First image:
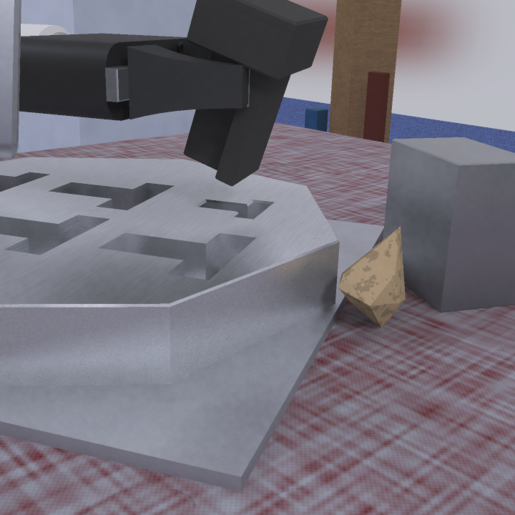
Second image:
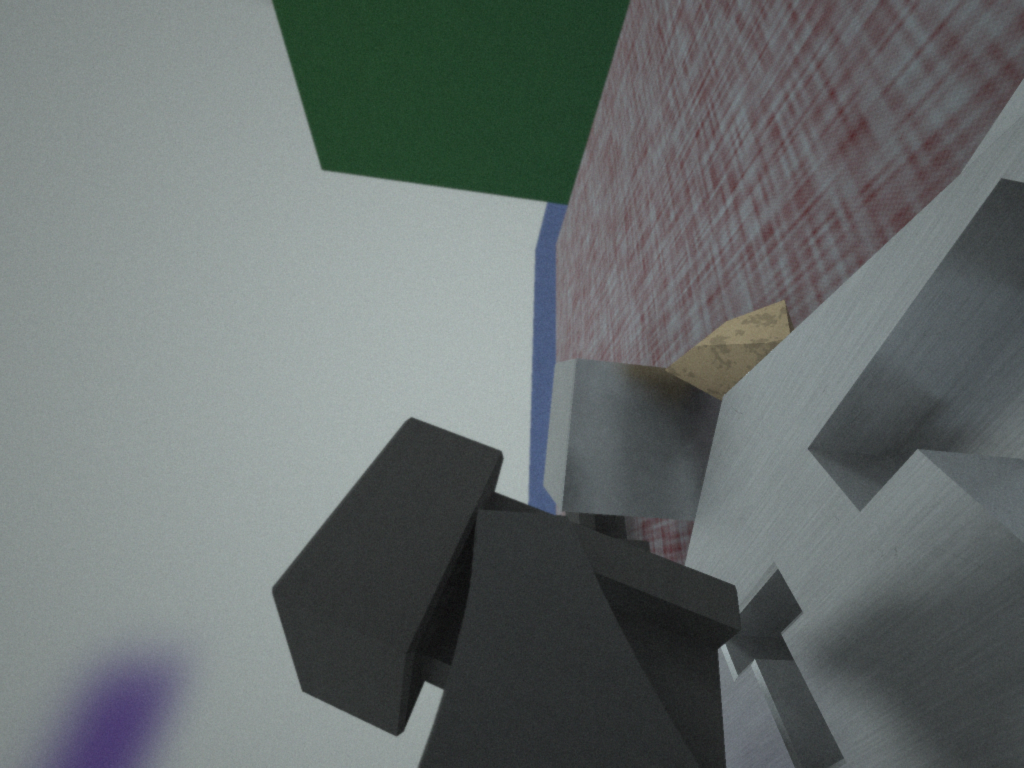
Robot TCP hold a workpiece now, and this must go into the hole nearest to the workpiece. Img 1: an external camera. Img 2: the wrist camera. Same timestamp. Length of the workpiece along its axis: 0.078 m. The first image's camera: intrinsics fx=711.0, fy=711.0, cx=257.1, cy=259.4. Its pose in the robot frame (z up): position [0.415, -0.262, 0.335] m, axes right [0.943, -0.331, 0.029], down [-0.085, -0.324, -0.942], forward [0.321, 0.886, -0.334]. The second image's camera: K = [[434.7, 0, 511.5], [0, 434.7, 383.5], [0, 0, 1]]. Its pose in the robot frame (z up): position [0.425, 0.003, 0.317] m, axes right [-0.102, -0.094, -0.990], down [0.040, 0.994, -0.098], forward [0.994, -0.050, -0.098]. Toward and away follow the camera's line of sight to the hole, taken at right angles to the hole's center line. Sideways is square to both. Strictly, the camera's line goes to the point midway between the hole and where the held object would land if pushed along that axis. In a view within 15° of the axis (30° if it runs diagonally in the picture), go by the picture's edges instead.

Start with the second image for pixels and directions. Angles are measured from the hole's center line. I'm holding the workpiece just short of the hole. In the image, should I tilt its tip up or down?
Up
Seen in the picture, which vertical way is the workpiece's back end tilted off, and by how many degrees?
Up, 19°
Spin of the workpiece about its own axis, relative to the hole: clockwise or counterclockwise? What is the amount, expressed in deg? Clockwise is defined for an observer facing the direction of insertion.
Clockwise, 3°
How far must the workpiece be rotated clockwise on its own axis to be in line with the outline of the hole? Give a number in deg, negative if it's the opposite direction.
-3
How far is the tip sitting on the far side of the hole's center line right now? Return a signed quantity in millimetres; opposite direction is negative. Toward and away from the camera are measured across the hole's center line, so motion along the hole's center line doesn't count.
-6
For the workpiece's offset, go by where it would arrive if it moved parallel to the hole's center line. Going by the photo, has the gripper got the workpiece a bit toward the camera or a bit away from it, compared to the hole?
A bit toward the camera, 6 mm.
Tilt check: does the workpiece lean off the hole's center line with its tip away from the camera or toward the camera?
Toward
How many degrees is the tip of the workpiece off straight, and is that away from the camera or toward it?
3°, toward the camera
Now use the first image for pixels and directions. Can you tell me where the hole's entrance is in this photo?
(231, 206)
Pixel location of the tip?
(217, 165)
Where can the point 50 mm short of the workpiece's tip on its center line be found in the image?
(248, 63)
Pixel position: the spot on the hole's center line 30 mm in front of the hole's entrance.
(232, 144)
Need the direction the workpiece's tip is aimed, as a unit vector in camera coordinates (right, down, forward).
[-0.30, 0.83, 0.47]
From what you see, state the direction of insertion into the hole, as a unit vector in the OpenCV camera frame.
[-0.03, 0.94, 0.33]
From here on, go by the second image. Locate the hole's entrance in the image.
(777, 675)
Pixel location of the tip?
(707, 696)
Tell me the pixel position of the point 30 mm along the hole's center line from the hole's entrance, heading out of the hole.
(645, 670)
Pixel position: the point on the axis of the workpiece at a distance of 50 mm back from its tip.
(471, 596)
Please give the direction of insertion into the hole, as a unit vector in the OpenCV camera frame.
[0.99, 0.10, 0.10]
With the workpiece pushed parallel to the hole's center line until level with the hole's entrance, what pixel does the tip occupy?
(803, 699)
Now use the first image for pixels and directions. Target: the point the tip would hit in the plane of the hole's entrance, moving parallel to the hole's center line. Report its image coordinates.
(216, 207)
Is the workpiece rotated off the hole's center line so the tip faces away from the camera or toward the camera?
Away
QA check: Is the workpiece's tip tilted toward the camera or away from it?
The tip is tilted 11° away from the camera.
